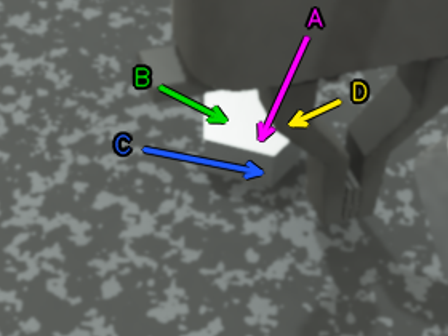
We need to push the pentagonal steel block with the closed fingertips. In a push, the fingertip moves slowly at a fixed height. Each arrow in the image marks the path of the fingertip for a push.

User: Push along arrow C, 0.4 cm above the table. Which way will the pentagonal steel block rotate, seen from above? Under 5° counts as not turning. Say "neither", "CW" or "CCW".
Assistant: CCW
